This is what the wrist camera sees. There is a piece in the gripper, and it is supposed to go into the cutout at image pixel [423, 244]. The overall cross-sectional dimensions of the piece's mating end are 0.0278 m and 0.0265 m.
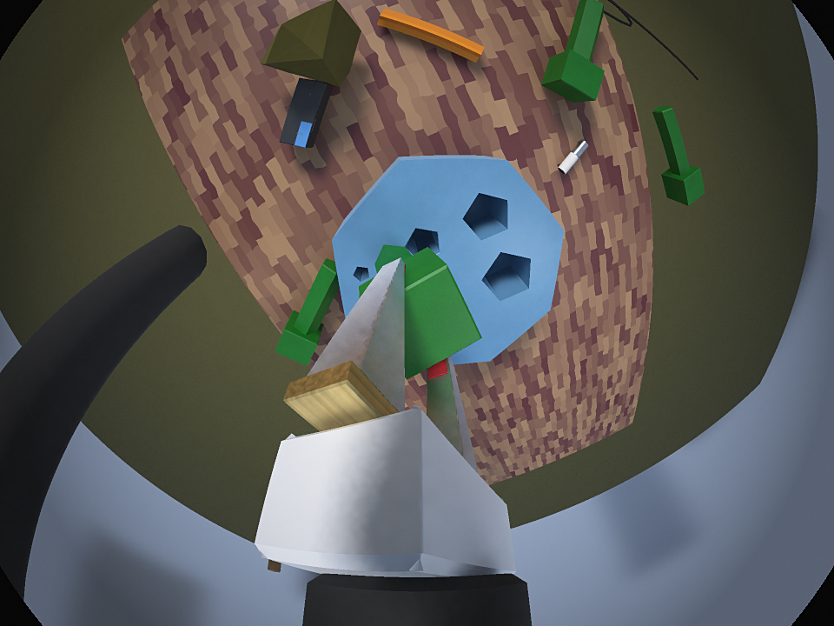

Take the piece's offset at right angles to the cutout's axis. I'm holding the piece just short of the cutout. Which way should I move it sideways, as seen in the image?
Right.
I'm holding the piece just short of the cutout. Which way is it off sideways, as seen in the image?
Left.
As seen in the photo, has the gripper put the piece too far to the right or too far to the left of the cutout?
It has put it too far to the left.
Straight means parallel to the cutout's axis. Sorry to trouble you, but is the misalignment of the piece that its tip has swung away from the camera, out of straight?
Yes
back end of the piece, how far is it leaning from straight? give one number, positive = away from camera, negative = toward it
-7°
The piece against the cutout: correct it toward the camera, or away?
toward the camera
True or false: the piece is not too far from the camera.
False
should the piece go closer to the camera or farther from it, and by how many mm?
closer to the camera, 8 mm
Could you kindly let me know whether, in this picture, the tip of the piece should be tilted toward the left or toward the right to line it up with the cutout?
The tip should be tilted toward the right.
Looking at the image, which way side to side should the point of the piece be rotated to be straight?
Right
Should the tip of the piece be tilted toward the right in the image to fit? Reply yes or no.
yes
